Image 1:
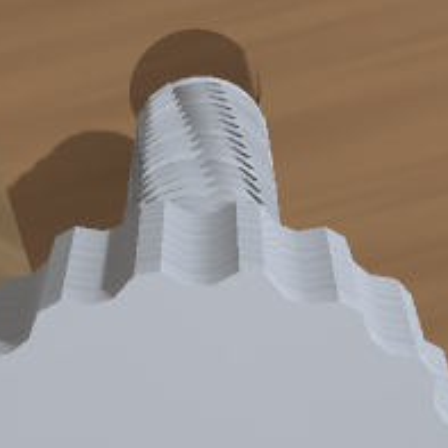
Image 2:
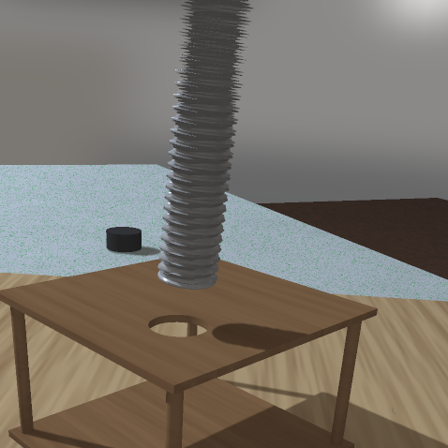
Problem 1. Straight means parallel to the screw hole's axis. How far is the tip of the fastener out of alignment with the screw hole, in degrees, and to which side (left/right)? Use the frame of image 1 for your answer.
4.5 degrees, right

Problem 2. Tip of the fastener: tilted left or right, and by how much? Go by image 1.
Right by 4.5°

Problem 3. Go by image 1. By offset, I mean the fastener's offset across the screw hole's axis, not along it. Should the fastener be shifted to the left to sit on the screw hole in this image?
No

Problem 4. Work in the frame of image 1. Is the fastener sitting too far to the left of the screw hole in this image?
Yes

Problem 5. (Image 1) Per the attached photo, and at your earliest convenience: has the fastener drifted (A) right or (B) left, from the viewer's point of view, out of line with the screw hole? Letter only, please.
B

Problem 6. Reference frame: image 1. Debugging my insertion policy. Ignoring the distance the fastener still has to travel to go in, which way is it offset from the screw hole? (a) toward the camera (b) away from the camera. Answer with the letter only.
b
